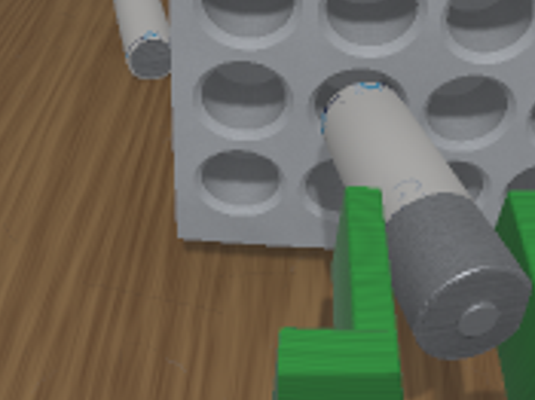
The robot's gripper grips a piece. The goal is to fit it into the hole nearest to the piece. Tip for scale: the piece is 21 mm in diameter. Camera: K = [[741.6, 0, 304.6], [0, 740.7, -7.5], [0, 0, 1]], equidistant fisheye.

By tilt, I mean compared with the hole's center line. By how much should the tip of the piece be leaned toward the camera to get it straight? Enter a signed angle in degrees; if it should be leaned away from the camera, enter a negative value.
9.8°

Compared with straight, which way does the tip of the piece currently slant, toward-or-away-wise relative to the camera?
Away from the camera

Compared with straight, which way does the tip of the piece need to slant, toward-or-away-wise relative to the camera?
Toward the camera

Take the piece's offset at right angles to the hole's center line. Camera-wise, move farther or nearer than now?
Farther

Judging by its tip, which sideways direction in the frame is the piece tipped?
Left
